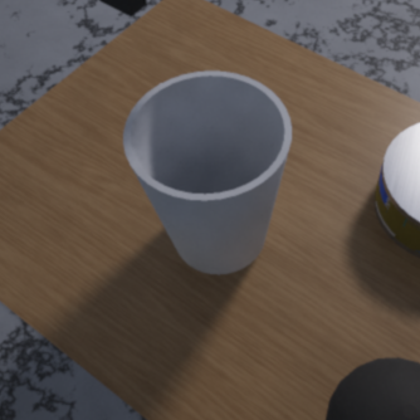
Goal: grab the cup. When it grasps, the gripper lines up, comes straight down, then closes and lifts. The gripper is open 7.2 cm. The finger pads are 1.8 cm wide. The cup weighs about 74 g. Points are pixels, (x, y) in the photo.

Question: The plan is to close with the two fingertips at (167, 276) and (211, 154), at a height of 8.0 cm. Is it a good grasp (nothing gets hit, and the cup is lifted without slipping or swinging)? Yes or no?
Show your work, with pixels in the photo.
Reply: Way in: clear.
The fingers overlap it by 1.8 cm from their tips.
Width at the pads: 0.6 cm
Once gripped, the pads press on it about 10° from head-on.
Weight: about 74 g
Center of mass: (215, 191), 3.8 cm horizontally from the middle of where it's gripped
The pads can hold that.
Answer: Yes
